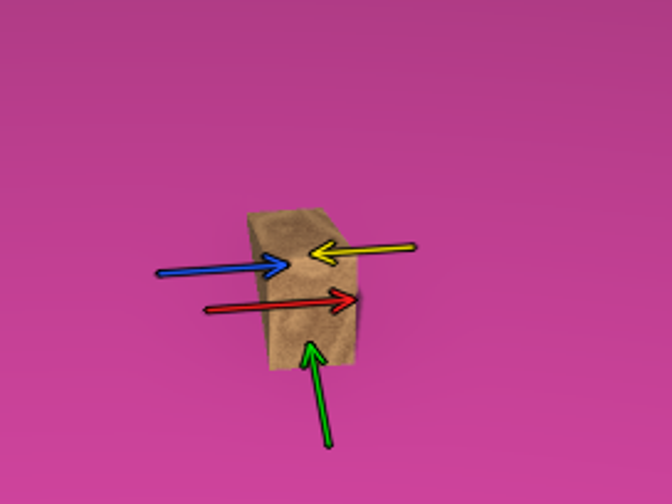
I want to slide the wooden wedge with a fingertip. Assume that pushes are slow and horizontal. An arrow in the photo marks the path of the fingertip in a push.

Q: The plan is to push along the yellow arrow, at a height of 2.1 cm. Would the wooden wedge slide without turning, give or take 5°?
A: Yes.
